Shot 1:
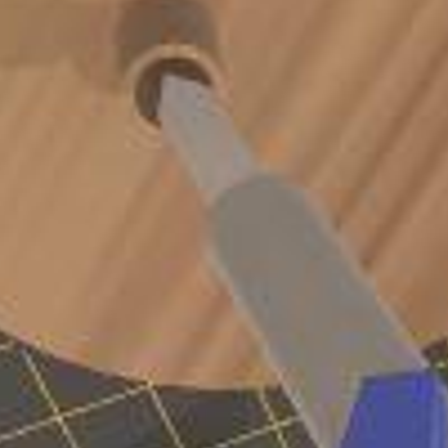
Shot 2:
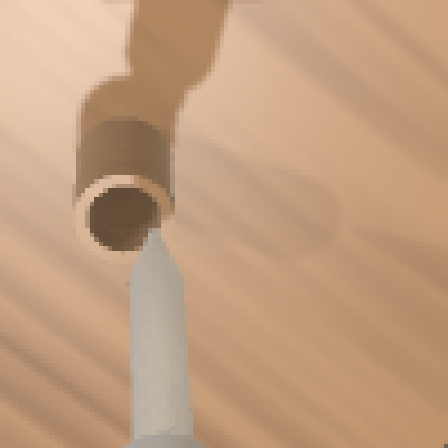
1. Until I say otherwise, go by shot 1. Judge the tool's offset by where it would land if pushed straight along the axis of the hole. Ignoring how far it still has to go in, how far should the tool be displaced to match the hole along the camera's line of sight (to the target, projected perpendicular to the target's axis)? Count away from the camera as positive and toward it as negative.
+3.0 mm
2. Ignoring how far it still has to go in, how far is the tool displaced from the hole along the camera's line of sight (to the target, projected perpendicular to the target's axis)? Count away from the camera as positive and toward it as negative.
-3.0 mm
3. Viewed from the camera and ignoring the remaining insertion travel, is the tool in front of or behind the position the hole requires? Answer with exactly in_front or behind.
in_front
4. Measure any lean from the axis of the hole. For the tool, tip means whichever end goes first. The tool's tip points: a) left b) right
a
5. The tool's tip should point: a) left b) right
b
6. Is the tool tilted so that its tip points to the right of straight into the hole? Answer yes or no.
no
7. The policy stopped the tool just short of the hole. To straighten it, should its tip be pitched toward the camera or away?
Its tip should be pitched toward the camera.
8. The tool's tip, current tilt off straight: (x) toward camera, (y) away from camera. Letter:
y
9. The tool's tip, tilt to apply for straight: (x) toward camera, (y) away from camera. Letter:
x
